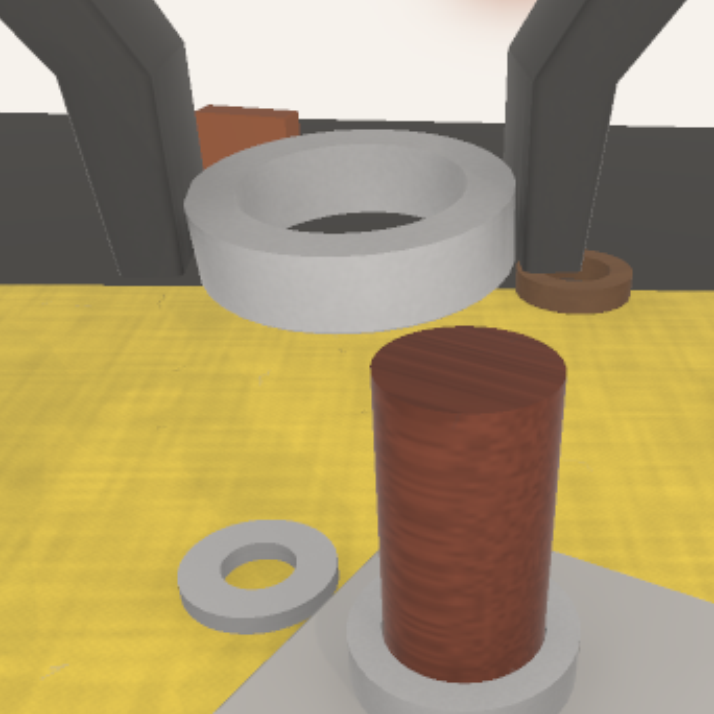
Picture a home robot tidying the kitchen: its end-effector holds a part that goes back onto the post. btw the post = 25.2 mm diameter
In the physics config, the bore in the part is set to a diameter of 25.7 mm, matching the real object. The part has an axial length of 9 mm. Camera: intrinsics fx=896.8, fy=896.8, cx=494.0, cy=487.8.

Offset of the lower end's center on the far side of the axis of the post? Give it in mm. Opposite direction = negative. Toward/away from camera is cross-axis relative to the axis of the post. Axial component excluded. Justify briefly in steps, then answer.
Lower end at x=360, y=256, post at x=468, y=366
Gap along the axis ≈ 14.7 mm
Pushed straight on, it lands at x=366, y=369
Its miss has a component of 3.2 px nearer to the camera
Scale that way ≈ 3.51 px/mm
Offset = 3.2 / 3.51 = 0.9 mm
Answer: -0.9
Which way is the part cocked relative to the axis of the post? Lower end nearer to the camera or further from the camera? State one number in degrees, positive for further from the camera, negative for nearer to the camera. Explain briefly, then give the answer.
If it were straight, the part would be seen about 71° from end-on
It's seen about 65° from end-on
Its tail end leans 71 - 65 = 6° nearer to the camera, so its lower end points further from the camera
Answer: 6
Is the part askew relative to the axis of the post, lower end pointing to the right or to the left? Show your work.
Lower end at x=360, y=256
10 mm back along its center line: x=350, y=171
If it were straight, that would be at x=355, y=168
The difference has a component of 4.3 px to the left
At about 9.14 px/mm, that's 4.3 / 9.14 = 0.5 mm
Its tail end leans asin(0.5 / 10) = 3° that way, so its lower end points to the right
Answer: Right
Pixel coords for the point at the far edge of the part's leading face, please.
x=364, y=196
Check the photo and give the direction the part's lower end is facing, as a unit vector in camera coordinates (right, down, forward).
[0.01, 0.77, 0.64]
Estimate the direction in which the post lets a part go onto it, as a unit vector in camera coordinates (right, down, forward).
[-0.03, 0.83, 0.56]
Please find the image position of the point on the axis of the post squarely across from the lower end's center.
x=470, y=254
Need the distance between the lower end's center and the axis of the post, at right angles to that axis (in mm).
13.1 mm
